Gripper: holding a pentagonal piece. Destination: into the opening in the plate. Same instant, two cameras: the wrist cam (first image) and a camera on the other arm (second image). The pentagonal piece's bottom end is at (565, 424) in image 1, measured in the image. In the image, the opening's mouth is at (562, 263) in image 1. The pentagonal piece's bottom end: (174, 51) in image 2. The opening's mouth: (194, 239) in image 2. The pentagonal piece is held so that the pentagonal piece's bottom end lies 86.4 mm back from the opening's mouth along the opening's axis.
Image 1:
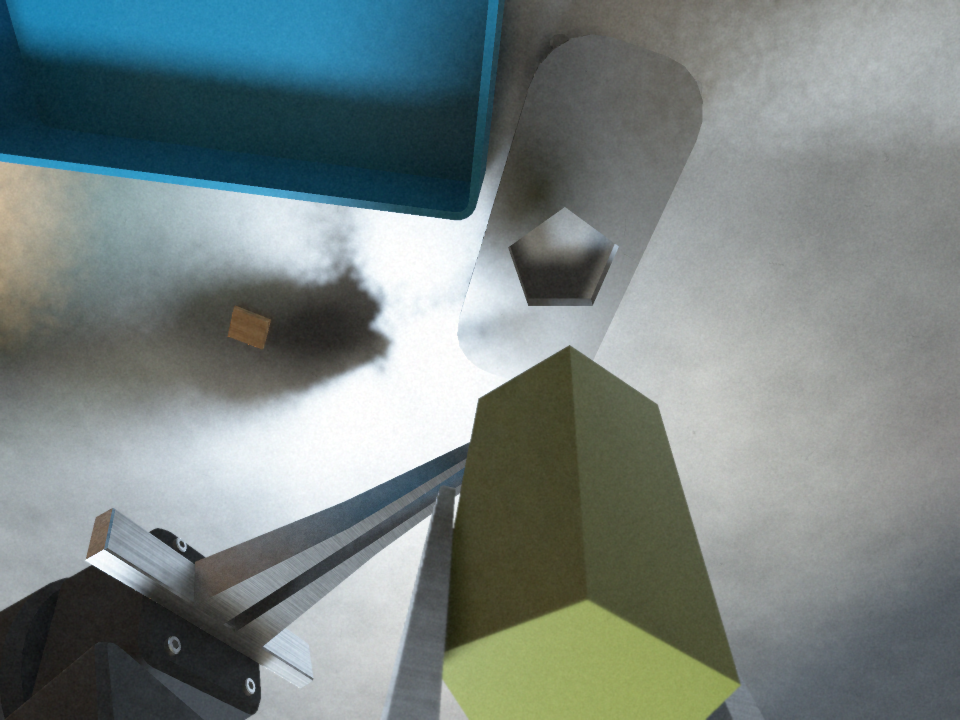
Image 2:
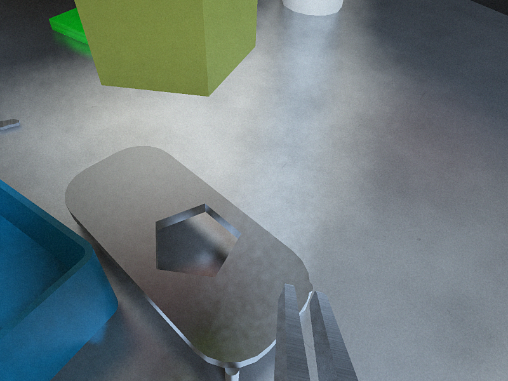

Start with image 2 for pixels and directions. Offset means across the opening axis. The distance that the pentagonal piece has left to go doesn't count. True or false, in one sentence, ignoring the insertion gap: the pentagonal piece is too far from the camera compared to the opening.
False, it is not too far from the camera.
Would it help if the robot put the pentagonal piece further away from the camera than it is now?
Yes
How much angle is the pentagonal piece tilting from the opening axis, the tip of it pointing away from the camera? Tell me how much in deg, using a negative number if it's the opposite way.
2
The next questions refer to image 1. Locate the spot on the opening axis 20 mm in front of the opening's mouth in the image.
(566, 287)
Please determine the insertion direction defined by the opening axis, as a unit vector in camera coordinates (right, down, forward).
[0.07, -0.51, 0.86]
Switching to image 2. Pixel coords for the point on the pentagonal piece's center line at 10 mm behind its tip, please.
(168, 9)
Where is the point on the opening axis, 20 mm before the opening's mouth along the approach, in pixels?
(191, 209)
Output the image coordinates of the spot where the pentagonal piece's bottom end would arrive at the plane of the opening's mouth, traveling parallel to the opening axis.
(196, 250)
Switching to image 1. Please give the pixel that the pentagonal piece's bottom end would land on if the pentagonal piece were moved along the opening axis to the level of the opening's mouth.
(549, 272)
